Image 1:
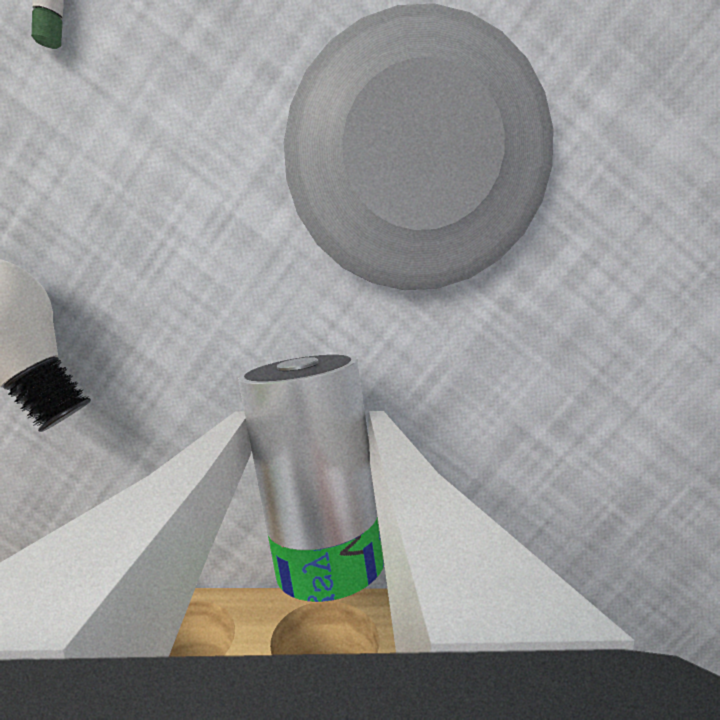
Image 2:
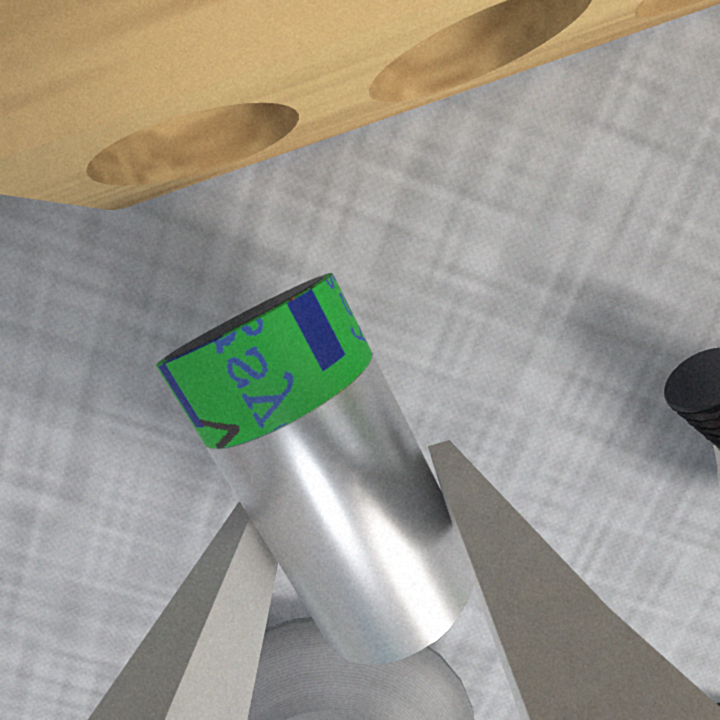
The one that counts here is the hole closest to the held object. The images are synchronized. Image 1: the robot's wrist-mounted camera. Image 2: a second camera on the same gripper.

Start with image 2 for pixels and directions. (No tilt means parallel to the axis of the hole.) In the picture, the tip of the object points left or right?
left

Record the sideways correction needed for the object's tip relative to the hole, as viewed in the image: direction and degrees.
Right, 8°

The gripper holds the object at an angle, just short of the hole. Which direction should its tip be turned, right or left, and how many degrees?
Right, 8 degrees

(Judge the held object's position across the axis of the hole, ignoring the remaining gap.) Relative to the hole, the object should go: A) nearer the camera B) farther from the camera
B

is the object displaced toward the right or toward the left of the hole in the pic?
toward the left

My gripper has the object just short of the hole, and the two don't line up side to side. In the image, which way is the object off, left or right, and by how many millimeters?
Left, 2 mm

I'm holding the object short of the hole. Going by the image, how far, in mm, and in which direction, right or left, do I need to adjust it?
2 mm, right
